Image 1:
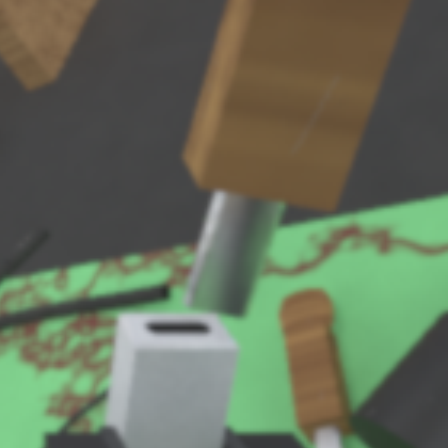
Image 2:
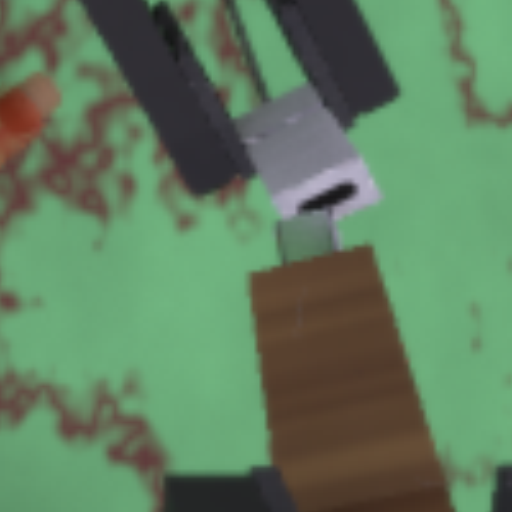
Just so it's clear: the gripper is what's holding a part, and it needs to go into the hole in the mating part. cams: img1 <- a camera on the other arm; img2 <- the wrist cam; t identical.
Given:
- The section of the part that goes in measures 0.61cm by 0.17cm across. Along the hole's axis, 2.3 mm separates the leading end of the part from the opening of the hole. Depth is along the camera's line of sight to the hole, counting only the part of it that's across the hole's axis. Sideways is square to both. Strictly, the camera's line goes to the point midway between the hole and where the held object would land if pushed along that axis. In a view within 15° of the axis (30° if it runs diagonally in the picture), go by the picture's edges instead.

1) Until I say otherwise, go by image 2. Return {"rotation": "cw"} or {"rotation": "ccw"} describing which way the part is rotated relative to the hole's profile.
{"rotation": "cw"}
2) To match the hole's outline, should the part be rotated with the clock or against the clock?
against
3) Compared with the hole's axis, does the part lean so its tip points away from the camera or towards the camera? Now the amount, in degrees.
0°
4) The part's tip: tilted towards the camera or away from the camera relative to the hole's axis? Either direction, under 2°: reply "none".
none
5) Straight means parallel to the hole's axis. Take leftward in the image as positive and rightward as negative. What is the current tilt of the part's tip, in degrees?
-7°
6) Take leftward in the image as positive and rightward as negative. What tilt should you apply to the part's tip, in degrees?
7°
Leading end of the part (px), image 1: [214, 309]
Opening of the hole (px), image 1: [178, 327]
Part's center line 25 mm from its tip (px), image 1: [294, 60]
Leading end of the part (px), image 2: [303, 221]
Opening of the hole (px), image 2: [327, 199]
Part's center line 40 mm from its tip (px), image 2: [363, 487]
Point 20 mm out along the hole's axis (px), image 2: [383, 295]
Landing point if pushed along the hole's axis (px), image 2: [298, 211]
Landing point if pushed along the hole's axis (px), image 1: [210, 329]
